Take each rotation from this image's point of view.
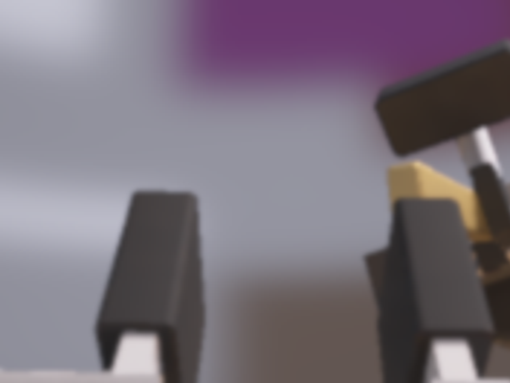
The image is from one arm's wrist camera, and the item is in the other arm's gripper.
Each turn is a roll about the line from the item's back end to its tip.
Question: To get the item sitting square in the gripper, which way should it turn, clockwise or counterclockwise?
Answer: Counterclockwise
